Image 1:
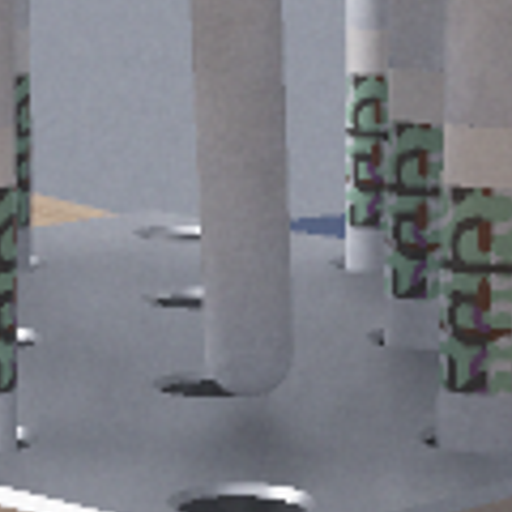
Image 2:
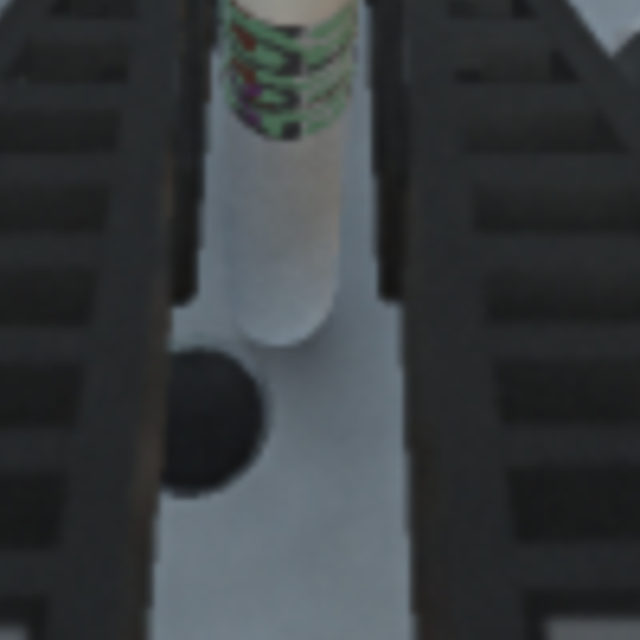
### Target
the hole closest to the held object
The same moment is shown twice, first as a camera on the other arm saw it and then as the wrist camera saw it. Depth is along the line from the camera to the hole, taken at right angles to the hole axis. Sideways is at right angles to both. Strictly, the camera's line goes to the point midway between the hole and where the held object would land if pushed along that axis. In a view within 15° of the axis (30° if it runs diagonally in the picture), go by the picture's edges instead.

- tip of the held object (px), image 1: (250, 394)
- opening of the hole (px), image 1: (215, 384)
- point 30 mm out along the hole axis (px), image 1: (217, 79)
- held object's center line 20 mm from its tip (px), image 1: (243, 188)
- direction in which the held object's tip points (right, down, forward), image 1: [0.05, 0.97, 0.25]
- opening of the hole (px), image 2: (192, 414)
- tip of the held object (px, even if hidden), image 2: (279, 305)
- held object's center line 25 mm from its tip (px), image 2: (283, 196)
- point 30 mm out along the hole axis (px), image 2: (147, 293)
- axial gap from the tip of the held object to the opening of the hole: 1.1 mm
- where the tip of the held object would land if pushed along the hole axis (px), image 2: (280, 309)
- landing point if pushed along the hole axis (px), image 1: (250, 406)
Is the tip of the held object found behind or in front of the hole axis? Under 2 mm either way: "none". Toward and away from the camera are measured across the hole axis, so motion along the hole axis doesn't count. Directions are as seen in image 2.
behind
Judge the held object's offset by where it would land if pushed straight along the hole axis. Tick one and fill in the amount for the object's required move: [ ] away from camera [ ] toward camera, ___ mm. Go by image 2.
Toward camera, 5.4 mm
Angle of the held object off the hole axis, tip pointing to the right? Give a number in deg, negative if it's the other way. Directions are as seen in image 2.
-5
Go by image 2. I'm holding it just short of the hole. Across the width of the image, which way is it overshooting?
To the right.
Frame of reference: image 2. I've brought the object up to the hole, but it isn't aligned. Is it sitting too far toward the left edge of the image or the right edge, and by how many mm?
The right edge, 8.8 mm
